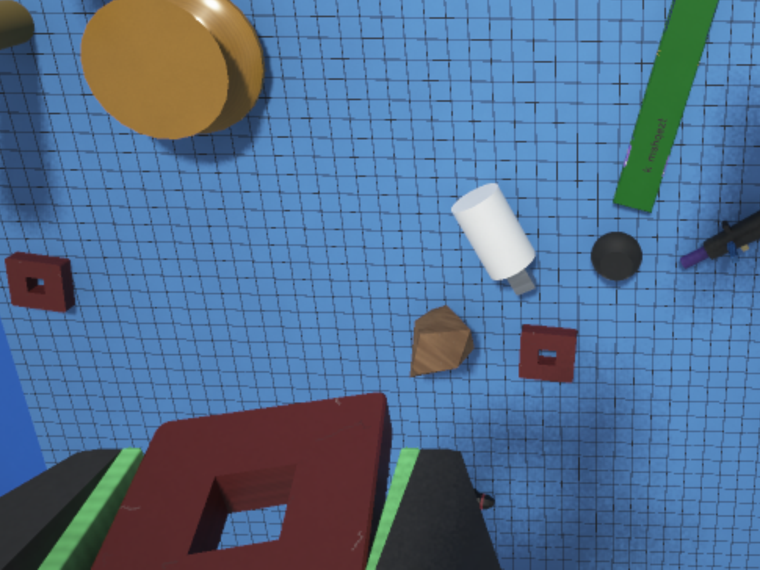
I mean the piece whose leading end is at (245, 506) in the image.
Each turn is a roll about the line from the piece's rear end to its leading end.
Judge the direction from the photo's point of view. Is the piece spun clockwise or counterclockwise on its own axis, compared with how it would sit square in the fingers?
counterclockwise
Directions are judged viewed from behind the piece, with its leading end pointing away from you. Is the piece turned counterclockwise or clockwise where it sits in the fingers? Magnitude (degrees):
10.3° clockwise
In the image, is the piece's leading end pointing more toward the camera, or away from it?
toward
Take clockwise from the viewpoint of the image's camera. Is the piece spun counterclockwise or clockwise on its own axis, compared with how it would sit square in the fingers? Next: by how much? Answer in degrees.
10.3° counterclockwise
